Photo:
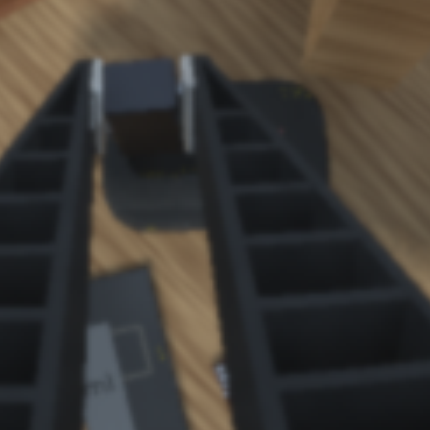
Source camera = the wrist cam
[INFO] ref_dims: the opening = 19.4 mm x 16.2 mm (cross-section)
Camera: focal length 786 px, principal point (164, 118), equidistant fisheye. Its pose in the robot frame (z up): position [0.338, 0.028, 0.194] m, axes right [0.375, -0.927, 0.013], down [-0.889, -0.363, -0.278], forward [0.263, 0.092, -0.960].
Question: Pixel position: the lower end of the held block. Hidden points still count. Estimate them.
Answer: (152, 131)
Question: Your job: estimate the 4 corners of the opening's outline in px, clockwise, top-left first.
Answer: (127, 110), (209, 106), (214, 173), (130, 177)
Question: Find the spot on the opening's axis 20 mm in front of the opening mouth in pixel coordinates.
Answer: (172, 117)
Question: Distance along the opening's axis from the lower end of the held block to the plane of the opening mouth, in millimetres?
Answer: Can't tell exactly from nearly end-on: probably 3 to 22 mm. A side view would settle it.
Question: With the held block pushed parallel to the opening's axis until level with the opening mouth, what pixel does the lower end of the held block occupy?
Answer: (152, 141)
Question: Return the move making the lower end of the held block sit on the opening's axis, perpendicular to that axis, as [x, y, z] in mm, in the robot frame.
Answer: [1.6, -3.8, 0.0]
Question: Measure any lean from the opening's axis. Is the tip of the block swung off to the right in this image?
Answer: Yes.
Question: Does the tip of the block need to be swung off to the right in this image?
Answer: No.
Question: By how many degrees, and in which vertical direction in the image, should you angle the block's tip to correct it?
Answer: 8° up
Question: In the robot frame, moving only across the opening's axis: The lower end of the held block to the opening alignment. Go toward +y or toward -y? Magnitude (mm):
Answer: -y, 4 mm
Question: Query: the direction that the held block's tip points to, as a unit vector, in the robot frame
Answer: [-0.08, -0.16, -0.98]
